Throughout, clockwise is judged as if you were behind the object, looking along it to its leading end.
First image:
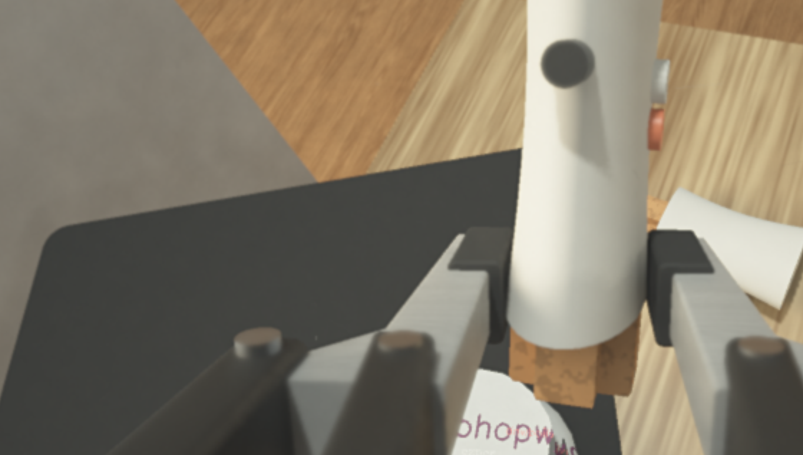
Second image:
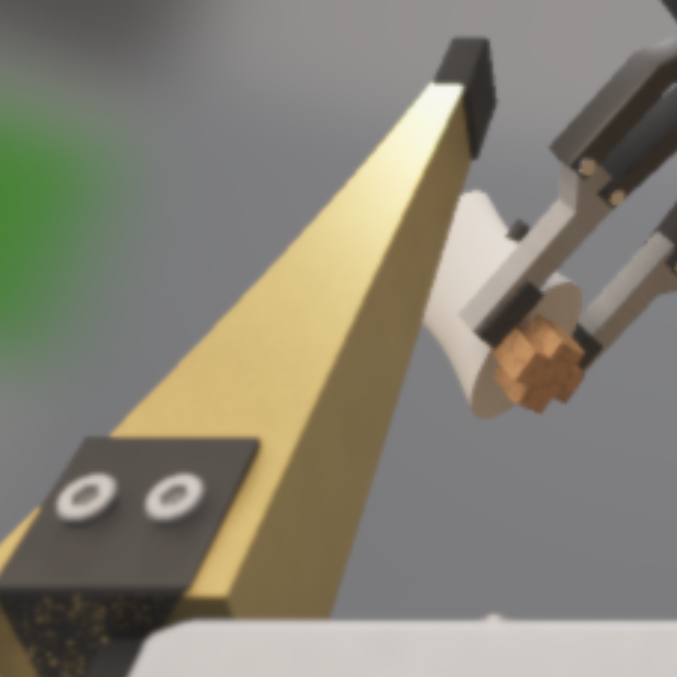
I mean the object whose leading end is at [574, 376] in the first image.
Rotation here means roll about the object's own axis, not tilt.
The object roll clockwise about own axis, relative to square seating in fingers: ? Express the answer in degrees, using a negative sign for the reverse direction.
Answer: 9
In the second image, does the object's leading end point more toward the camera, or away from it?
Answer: Toward
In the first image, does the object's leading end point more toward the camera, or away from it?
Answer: Away
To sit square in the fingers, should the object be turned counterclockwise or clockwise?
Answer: Counterclockwise
